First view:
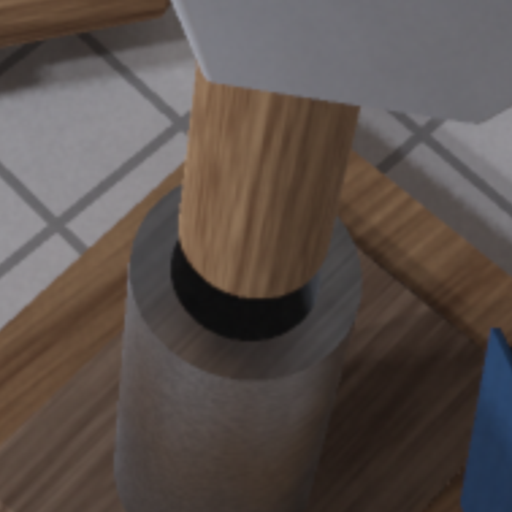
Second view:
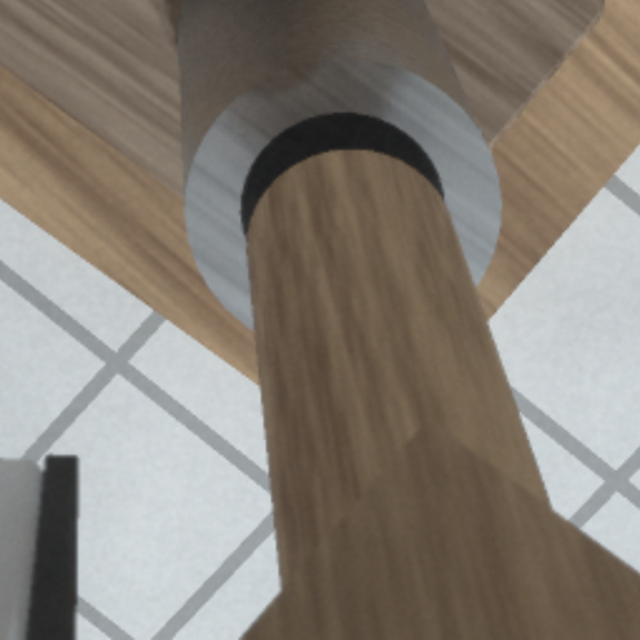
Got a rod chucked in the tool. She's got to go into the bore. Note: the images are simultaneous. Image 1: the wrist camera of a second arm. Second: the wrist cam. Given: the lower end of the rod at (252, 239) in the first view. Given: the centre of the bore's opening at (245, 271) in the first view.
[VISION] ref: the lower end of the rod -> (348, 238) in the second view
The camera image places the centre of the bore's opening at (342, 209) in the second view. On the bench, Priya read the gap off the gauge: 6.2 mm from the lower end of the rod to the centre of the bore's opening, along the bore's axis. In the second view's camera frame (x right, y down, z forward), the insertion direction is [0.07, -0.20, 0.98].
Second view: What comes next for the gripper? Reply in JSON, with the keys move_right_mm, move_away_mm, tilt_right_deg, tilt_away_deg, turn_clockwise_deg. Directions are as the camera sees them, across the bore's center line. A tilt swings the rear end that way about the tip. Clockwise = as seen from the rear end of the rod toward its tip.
{"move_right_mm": 0.0, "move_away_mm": 0.2, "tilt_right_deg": 0, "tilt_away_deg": 0, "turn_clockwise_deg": 0}
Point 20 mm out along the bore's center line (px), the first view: (263, 163)
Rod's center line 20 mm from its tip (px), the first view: (271, 125)
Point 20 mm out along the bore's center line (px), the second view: (367, 318)
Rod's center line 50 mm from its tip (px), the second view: (430, 606)
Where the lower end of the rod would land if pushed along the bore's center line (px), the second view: (341, 207)
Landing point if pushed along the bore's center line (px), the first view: (247, 271)
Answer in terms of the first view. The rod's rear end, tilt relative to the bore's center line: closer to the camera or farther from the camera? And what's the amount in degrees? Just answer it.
0°
